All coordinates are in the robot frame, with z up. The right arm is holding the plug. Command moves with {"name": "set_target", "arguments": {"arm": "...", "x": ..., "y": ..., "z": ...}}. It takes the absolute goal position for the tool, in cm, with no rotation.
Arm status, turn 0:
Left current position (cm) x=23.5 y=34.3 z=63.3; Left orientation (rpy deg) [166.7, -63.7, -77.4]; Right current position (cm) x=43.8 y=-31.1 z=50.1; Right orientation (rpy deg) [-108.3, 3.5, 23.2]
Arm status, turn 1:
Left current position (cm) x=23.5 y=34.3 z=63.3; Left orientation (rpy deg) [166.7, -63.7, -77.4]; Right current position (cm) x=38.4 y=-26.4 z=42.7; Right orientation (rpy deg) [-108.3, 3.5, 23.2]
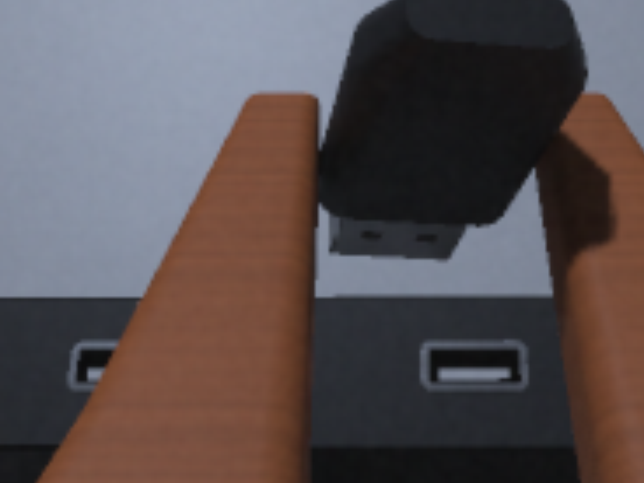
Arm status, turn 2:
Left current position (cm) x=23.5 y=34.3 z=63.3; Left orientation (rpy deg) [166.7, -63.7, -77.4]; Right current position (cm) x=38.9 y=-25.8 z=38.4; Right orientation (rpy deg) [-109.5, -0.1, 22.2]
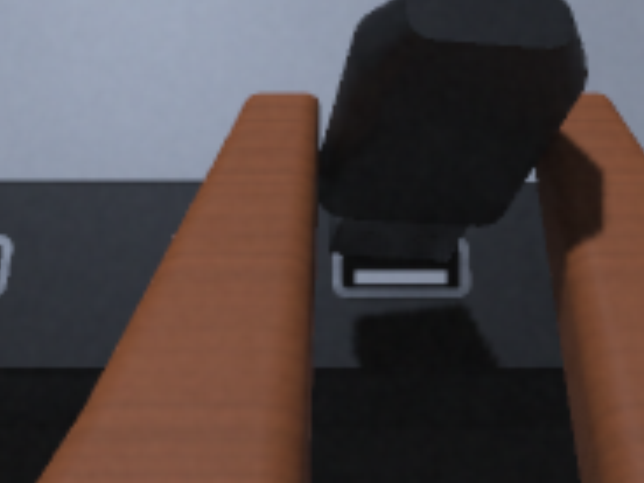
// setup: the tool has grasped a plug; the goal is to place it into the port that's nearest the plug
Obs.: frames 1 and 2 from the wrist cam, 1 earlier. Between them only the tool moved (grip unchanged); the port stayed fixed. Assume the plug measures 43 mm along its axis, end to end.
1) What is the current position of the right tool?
x=38.9 y=-25.8 z=38.4
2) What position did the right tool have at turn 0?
x=43.8 y=-31.1 z=50.1
